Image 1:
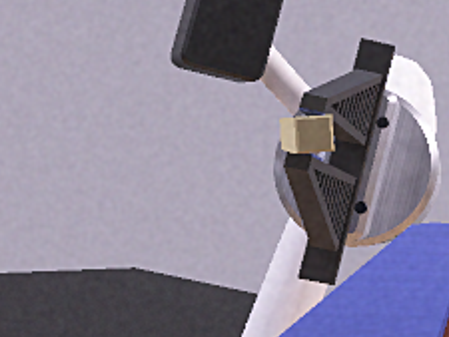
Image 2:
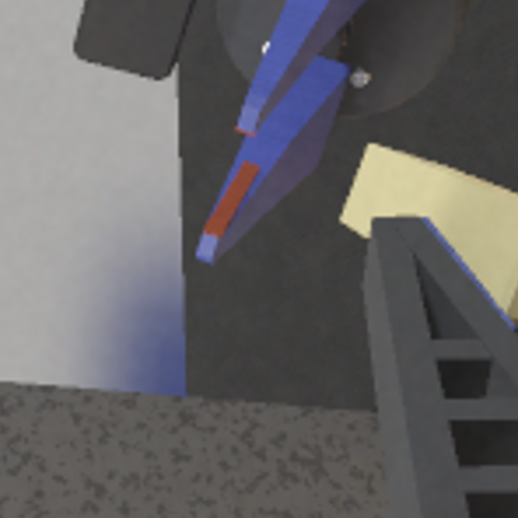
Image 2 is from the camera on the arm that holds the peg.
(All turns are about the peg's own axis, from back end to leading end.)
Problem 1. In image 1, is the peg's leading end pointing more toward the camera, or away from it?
Toward
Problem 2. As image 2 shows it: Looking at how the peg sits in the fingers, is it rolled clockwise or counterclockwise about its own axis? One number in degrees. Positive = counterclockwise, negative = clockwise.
-18.0
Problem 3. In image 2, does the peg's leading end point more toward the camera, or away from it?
Away
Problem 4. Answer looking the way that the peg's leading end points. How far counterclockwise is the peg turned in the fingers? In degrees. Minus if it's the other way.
-18.0
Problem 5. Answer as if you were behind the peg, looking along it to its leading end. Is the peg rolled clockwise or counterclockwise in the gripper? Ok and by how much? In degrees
18.0 deg clockwise
